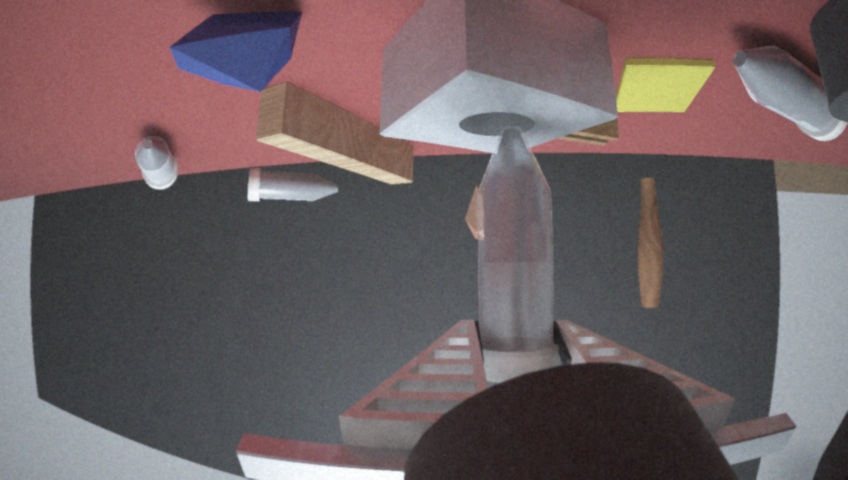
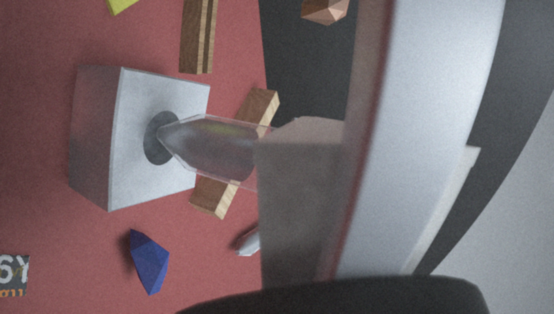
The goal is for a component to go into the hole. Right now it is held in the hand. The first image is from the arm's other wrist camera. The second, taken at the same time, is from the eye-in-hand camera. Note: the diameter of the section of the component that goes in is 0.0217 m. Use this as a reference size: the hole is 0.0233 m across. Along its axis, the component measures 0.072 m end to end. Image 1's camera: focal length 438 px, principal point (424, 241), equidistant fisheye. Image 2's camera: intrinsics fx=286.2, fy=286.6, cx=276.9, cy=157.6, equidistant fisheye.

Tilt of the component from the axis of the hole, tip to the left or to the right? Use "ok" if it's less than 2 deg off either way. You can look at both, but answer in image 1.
ok

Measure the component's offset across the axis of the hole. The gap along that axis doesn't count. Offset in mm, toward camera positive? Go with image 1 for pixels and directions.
1.5 mm

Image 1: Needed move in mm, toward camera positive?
-1.5 mm
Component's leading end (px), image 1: (511, 128)
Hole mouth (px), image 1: (496, 125)
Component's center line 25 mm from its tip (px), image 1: (514, 210)
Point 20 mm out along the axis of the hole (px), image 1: (498, 189)
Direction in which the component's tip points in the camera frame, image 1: [-0.01, -1.00, 0.06]
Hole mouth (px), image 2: (163, 138)
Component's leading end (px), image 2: (160, 133)
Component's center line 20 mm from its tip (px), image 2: (199, 143)
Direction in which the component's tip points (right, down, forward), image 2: [-0.92, -0.22, 0.33]
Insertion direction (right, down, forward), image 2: [-0.92, -0.24, 0.32]
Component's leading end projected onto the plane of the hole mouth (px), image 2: (157, 132)
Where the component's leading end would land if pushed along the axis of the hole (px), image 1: (511, 123)

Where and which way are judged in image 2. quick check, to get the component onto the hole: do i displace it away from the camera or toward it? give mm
away from the camera, 4.3 mm

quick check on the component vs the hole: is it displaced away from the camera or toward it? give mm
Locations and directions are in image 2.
toward the camera, 4.3 mm
